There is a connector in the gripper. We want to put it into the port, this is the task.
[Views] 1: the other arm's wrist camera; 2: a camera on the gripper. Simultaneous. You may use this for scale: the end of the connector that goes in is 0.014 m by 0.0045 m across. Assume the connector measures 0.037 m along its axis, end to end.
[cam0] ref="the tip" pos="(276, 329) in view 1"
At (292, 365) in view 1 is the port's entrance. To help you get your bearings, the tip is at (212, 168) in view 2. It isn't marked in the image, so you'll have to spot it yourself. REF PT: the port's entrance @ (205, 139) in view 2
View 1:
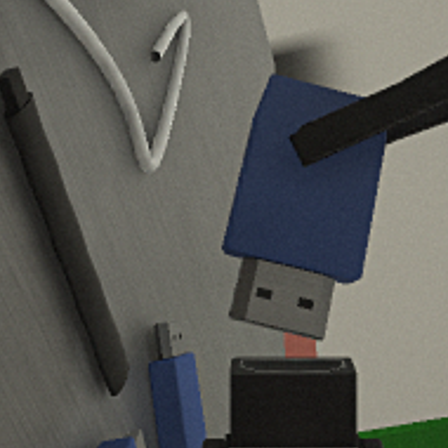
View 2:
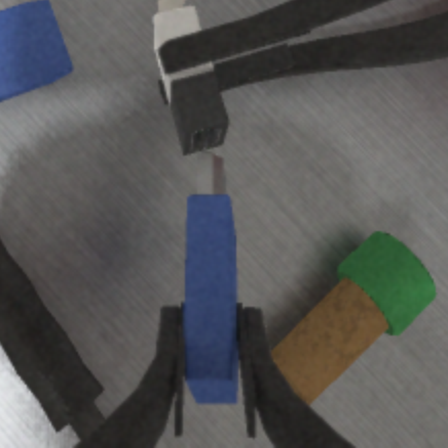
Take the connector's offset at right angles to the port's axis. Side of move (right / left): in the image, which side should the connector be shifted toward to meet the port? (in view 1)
Right

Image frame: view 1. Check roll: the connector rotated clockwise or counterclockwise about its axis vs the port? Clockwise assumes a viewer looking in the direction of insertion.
Counterclockwise

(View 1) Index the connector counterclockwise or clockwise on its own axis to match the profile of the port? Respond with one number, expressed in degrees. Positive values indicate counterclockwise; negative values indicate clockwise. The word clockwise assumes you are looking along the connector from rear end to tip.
-6

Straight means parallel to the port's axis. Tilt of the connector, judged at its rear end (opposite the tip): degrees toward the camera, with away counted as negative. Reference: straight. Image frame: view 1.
-17°

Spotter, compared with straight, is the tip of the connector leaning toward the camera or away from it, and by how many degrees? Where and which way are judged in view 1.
Toward the camera, 17°

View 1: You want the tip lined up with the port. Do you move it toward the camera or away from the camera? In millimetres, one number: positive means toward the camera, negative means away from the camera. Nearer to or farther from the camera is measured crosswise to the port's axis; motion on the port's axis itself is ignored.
-0.2

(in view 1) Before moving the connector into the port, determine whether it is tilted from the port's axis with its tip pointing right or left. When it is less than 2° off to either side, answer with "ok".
Left

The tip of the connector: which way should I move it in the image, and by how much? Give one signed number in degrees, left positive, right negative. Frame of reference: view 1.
-12°
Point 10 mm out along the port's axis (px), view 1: (291, 295)
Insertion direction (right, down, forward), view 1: [0.00, 1.00, -0.07]
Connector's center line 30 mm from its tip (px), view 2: (212, 344)
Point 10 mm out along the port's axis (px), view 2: (220, 192)
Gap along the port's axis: 5.1 mm
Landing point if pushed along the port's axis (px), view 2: (205, 142)
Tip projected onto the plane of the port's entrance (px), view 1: (276, 365)
